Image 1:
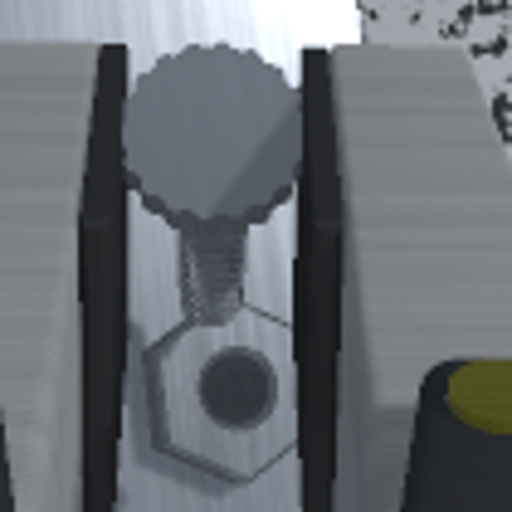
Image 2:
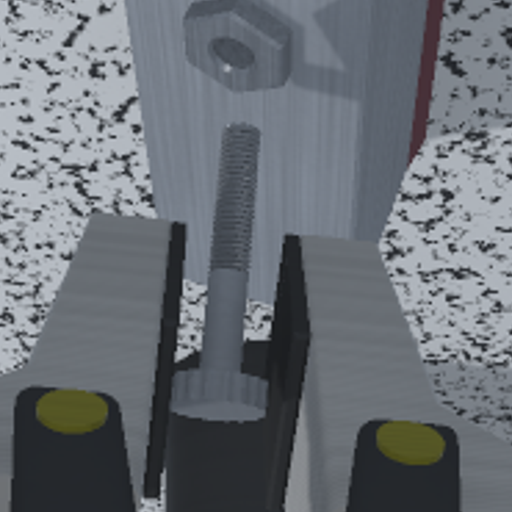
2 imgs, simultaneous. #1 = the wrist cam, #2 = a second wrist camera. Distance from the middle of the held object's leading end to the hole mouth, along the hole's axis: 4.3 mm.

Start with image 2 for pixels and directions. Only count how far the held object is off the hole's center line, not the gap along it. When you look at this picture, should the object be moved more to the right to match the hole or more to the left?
left
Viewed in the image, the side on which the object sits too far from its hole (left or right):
Right
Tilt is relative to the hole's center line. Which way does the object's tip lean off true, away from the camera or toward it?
Toward
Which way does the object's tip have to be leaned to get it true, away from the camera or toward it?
Away
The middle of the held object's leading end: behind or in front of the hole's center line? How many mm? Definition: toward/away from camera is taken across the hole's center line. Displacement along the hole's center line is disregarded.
behind, 5 mm
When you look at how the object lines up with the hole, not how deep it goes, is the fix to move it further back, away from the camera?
No
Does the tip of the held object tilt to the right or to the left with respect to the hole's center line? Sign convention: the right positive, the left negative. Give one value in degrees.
-18.5
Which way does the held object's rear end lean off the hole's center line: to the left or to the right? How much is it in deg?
right, 18.5°
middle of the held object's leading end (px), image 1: x=211, y=298
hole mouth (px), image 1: x=238, y=388
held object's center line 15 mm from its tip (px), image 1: x=212, y=217
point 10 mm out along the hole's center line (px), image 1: x=290, y=379
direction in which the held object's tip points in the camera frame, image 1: [-0.05, 0.40, 0.92]
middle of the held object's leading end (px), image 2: x=241, y=130
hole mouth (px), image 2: x=232, y=56
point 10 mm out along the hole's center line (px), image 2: x=194, y=132
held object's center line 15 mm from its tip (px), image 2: x=228, y=273
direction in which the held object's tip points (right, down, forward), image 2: [0.07, -0.94, 0.33]
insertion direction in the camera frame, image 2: [0.33, -0.78, 0.52]
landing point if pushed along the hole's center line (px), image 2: x=256, y=99
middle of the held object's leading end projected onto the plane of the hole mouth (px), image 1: x=191, y=304
